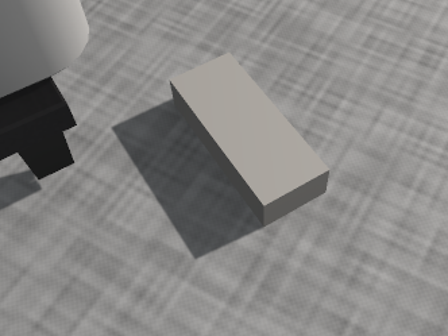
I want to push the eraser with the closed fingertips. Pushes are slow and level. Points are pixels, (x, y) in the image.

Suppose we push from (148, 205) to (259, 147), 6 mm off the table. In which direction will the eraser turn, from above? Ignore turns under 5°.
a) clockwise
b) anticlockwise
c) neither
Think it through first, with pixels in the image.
In the image, it goes mostly right.
The center of mass is at (245, 134).
The push's line passes below the center of mass.
Pushing right, below the center of mass, turns it counterclockwise.
Answer: b
